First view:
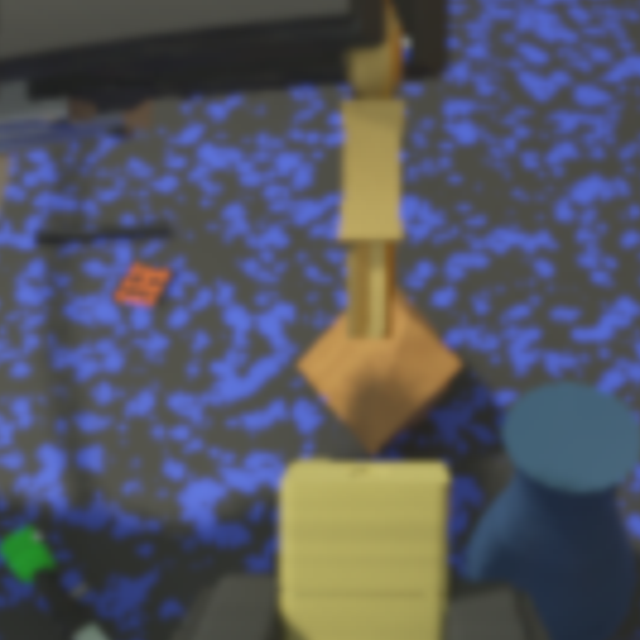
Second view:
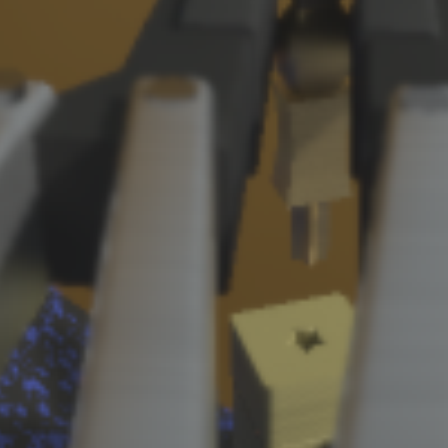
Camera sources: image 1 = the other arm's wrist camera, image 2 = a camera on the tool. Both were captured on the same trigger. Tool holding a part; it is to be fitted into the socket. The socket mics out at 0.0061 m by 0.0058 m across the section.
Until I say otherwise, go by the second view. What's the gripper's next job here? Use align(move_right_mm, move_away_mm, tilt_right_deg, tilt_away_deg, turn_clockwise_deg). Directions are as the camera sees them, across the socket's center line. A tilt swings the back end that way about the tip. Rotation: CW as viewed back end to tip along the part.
align(0.1, -0.1, 0, 0, 0)

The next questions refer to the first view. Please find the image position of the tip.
(369, 339)

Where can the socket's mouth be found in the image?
(366, 471)

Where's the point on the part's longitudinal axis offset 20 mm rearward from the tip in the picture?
(372, 173)

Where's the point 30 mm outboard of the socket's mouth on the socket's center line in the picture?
(369, 221)

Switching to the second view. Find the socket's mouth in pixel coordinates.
(306, 338)

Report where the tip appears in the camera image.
(308, 256)

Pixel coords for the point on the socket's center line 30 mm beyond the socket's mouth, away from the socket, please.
(312, 175)

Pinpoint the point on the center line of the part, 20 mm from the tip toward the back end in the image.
(312, 138)

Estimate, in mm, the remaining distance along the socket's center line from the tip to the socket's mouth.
15.9 mm

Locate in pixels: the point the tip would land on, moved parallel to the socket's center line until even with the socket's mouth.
(306, 338)

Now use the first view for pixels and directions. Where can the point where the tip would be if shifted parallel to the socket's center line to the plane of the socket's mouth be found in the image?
(367, 471)

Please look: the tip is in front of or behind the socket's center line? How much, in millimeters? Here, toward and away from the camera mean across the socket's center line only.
0.1 mm behind
